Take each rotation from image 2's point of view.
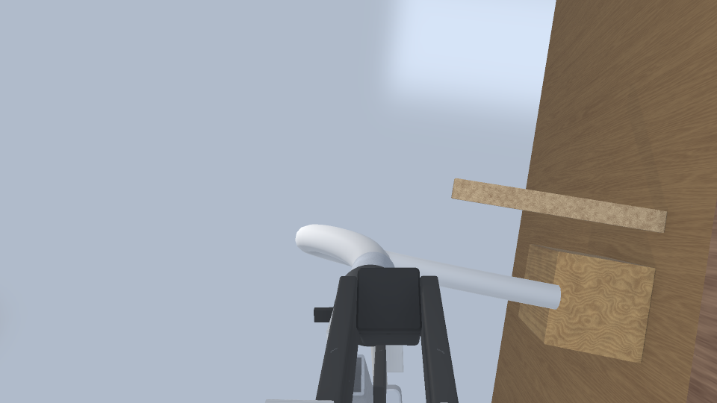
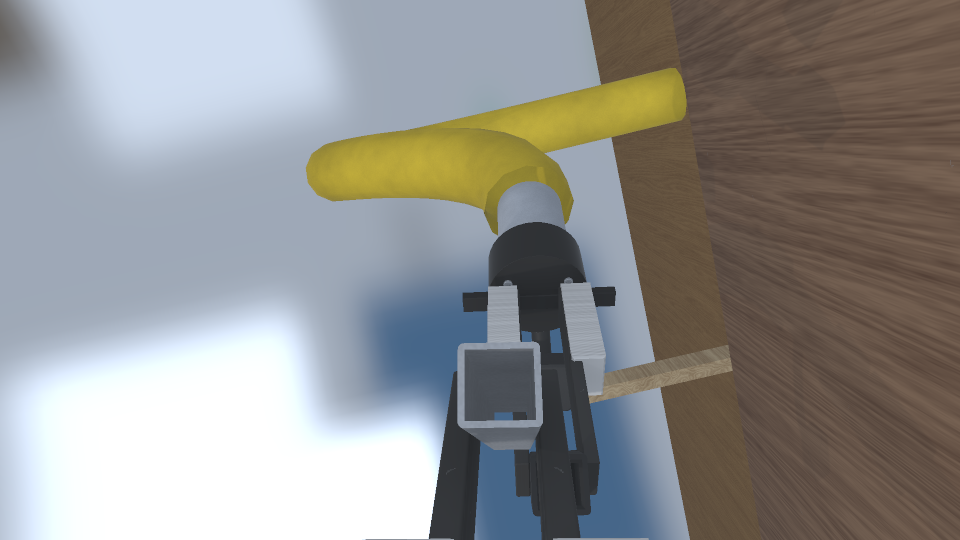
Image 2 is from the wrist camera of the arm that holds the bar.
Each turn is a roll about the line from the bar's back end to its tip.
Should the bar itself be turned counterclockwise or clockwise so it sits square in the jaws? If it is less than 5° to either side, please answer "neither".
neither
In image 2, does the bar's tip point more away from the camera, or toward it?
Away
